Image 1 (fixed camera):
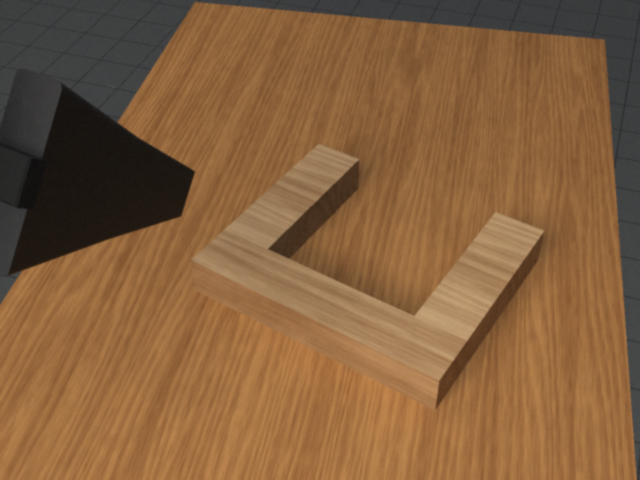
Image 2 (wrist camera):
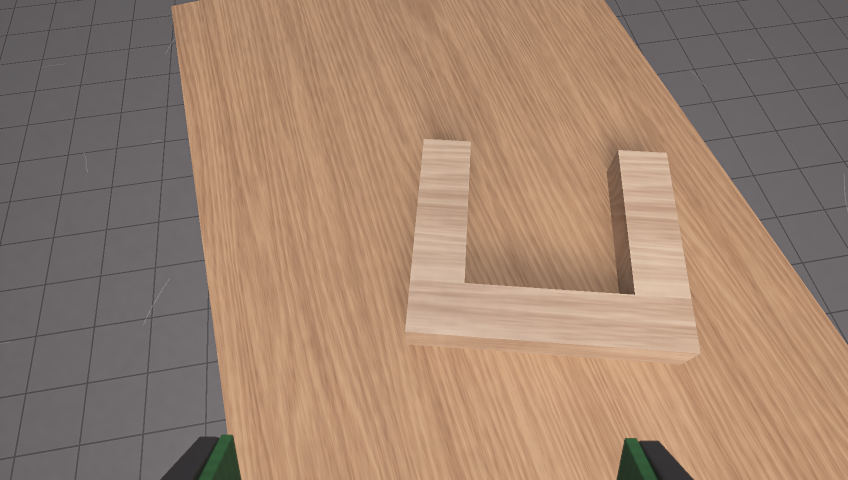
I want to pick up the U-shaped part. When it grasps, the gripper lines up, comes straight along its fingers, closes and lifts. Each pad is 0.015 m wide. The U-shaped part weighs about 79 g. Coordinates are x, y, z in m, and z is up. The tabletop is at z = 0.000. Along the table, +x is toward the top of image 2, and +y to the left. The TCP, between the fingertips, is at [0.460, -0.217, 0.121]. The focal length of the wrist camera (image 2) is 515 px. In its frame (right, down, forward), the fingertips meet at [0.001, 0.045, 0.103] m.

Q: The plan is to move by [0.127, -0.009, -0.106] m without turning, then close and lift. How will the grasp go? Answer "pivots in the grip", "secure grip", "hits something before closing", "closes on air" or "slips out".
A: secure grip
